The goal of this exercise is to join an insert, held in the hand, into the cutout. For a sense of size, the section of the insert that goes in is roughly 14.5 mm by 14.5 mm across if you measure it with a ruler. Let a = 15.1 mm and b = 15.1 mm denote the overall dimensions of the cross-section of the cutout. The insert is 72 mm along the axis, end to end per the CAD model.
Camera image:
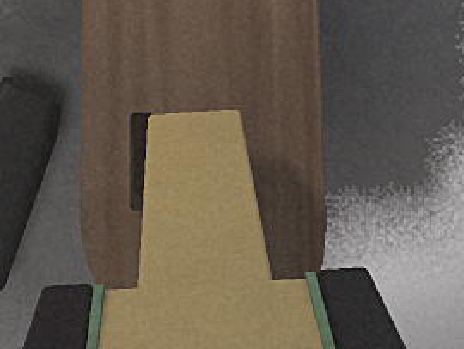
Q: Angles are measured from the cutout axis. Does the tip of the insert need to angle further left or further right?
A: Further right
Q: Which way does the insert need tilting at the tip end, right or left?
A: Right
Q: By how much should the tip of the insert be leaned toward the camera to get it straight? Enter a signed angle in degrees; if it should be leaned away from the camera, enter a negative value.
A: -7°
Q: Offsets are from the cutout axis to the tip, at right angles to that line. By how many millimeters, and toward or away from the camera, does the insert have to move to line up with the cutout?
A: 3.4 mm away from the camera.
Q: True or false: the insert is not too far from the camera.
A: True
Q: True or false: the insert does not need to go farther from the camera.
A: False
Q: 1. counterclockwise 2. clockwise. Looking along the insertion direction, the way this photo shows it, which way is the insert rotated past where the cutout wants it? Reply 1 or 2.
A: 1
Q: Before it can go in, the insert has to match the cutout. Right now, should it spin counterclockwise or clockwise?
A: clockwise
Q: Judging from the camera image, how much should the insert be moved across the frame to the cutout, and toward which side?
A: 3.4 mm toward the left
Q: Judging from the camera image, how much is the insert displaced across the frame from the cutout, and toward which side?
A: 3.4 mm toward the right
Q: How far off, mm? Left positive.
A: -3.4 mm
